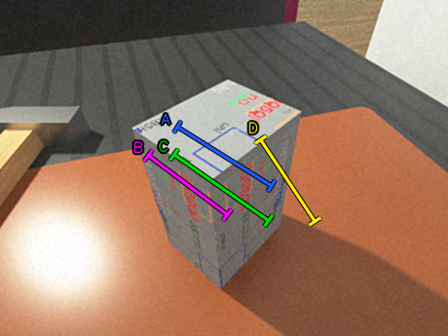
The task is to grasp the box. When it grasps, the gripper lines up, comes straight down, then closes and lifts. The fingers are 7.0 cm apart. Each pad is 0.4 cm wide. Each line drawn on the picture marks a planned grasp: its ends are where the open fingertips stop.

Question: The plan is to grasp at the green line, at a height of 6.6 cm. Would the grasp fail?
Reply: No
